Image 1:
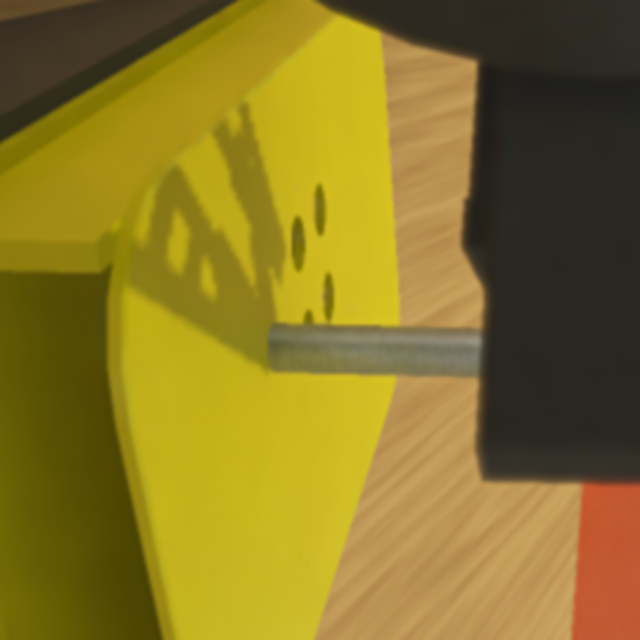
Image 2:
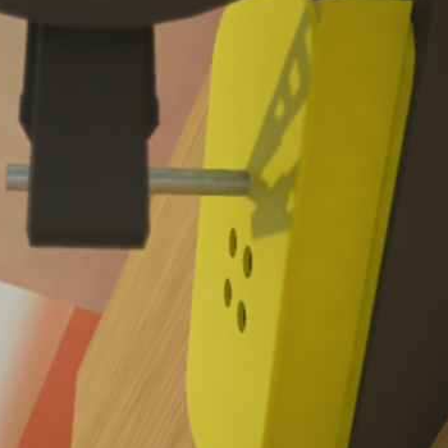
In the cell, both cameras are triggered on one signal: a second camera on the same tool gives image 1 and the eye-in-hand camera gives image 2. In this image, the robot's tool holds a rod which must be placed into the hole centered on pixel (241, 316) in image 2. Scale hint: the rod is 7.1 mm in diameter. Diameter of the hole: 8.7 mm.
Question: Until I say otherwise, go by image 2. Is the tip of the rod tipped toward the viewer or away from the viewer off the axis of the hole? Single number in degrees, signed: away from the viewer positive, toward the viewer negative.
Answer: 0.0
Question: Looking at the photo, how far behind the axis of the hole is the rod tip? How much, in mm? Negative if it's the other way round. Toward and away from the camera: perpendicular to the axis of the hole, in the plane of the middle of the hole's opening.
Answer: -3.6
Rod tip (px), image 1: (274, 347)
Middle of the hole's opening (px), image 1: (319, 210)
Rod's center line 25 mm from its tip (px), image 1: (451, 352)
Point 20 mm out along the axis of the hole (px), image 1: (441, 213)
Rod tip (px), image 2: (246, 183)
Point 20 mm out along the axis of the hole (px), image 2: (167, 315)
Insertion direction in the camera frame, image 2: [1.00, 0.02, 0.02]
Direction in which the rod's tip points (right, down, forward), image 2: [1.00, 0.02, 0.02]
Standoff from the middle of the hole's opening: 0.1 mm
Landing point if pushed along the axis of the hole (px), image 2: (246, 183)
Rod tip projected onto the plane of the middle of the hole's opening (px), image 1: (273, 347)
